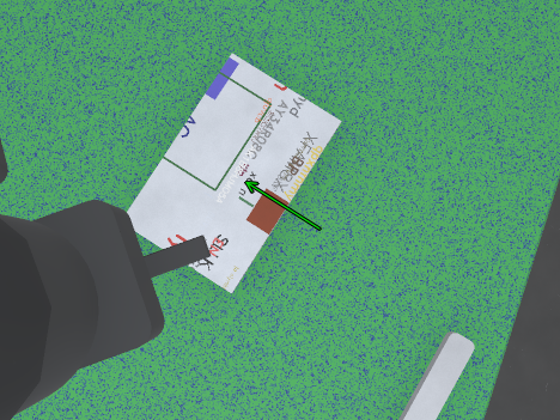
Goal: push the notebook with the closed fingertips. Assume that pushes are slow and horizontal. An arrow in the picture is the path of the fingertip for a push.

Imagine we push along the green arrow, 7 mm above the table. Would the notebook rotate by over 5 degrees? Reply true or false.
false
